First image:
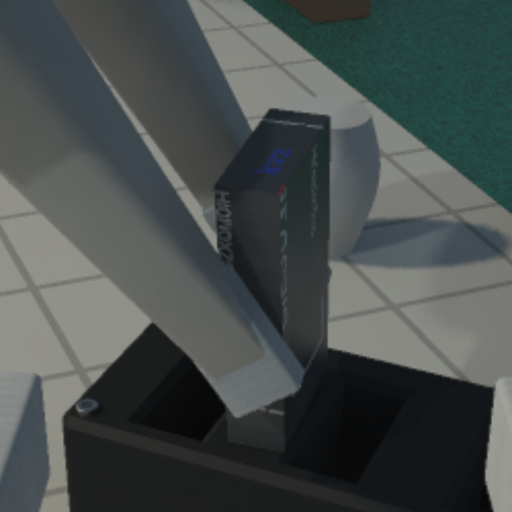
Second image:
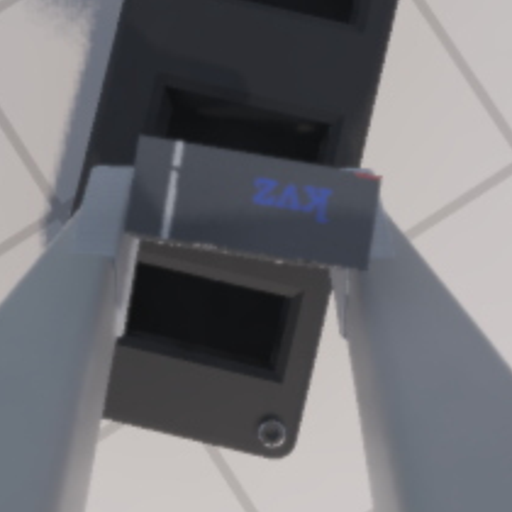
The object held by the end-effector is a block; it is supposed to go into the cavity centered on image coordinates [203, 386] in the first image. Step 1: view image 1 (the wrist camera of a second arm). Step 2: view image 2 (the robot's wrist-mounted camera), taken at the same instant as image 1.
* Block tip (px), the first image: x=279, y=402
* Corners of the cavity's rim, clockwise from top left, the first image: x=204, y=342, x=262, y=356, x=201, y=435, x=138, y=418
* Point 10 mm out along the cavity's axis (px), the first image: x=202, y=349
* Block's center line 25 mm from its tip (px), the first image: x=277, y=310
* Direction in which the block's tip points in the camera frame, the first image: [0.03, 0.74, 0.67]
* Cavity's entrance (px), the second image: x=198, y=314
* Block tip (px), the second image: x=223, y=220
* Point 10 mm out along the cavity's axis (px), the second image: x=196, y=315
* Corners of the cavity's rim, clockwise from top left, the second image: x=122, y=256, x=292, y=297, x=275, y=372, x=103, y=331
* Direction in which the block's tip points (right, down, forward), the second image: [-0.06, 0.01, 1.00]
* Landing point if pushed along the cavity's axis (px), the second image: x=224, y=221
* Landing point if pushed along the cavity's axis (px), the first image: x=279, y=408

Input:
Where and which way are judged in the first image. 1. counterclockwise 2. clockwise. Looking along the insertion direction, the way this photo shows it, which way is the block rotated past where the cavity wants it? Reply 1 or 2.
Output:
1

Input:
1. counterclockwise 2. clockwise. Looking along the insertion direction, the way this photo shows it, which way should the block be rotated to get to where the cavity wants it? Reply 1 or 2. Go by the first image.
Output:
2

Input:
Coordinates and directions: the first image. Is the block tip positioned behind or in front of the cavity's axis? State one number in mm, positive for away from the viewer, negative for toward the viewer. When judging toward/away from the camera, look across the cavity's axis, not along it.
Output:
-8.2

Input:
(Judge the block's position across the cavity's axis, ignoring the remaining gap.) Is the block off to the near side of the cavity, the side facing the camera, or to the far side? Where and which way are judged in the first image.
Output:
near

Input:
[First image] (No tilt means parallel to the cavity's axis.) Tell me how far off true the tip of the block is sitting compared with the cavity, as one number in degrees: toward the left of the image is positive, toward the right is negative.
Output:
-3°

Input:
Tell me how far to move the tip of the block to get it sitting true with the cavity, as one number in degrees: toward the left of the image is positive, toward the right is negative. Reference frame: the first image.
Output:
3°

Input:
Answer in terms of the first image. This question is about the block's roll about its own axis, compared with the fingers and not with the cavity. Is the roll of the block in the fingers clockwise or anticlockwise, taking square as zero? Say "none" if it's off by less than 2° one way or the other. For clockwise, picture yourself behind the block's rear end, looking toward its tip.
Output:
Clockwise

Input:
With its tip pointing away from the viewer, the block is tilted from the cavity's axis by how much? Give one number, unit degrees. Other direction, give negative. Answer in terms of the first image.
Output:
4

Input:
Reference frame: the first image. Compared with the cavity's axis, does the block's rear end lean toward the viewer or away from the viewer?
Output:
Toward
